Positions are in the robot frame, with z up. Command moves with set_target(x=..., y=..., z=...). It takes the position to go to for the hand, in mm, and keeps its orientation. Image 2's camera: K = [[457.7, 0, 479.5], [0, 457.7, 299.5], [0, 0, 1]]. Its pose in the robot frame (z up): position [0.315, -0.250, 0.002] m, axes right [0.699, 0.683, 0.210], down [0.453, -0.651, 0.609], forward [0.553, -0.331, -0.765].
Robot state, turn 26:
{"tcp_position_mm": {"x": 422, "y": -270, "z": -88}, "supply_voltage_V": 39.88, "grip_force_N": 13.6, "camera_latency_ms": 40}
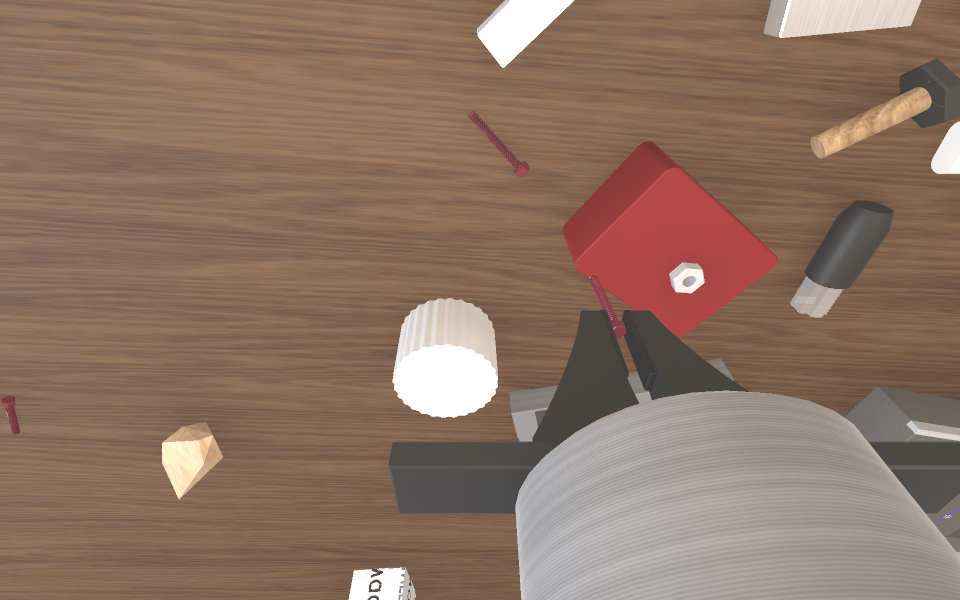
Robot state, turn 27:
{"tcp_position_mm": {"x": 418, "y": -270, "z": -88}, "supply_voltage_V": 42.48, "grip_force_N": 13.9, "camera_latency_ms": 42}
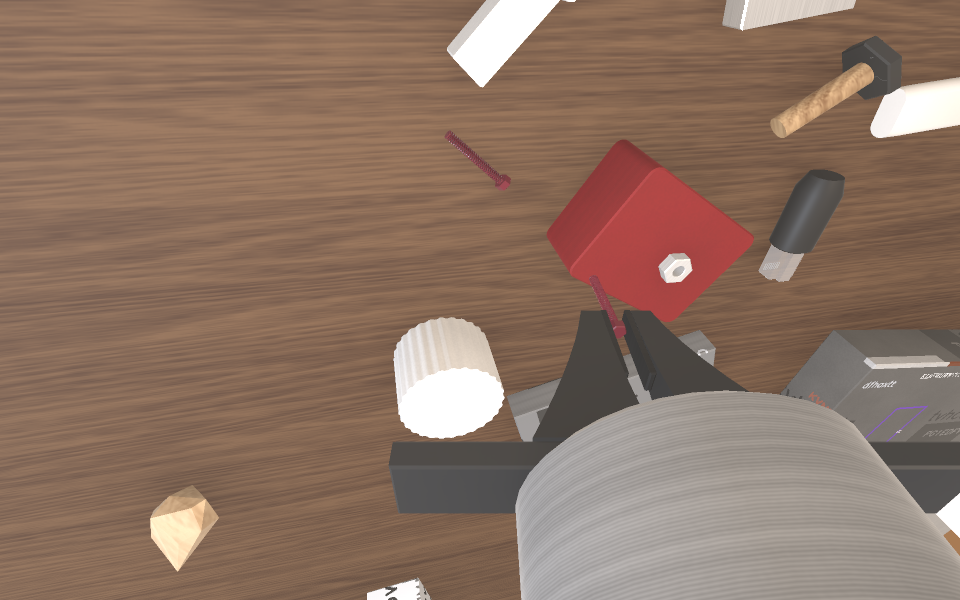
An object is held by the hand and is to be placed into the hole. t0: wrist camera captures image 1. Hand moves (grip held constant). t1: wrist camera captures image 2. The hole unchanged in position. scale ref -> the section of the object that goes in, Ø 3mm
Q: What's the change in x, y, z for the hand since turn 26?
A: {"x": -4, "y": 0, "z": 0}
